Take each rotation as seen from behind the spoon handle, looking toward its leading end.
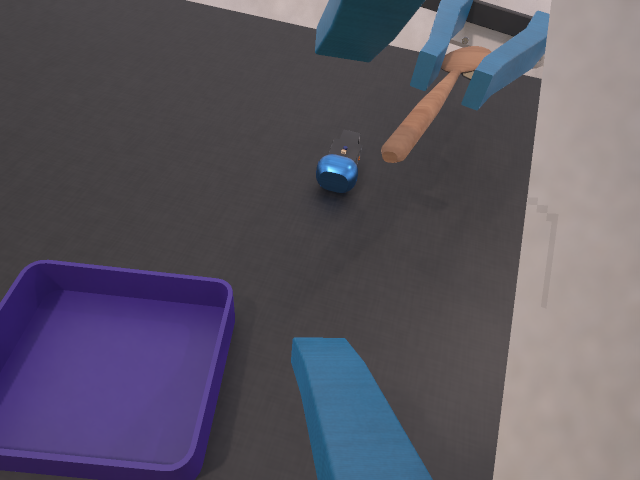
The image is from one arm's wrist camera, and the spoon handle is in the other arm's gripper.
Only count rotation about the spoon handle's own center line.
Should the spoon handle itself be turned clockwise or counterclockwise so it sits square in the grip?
counterclockwise
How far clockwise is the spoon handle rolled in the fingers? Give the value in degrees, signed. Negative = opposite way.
+18
